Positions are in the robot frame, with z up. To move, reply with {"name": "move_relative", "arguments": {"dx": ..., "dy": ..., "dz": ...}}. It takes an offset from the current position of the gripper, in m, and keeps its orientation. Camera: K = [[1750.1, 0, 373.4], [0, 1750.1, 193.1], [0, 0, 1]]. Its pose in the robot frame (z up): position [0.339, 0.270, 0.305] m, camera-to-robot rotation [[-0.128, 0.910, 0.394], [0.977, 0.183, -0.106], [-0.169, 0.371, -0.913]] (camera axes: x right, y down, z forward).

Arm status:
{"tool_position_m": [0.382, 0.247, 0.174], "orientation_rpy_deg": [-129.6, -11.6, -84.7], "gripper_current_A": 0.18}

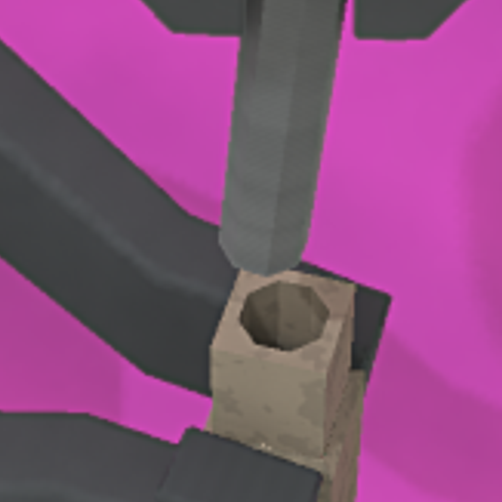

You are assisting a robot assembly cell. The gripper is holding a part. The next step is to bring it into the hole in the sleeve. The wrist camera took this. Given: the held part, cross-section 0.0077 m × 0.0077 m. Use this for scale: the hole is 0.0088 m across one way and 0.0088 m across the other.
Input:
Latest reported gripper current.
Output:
0.18 A
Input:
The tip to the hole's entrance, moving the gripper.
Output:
{"name": "move_relative", "arguments": {"dx": 0.014, "dy": 0.001, "dz": -0.014}}
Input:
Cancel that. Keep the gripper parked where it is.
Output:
{"name": "move_relative", "arguments": {"dx": 0.000, "dy": 0.000, "dz": 0.000}}
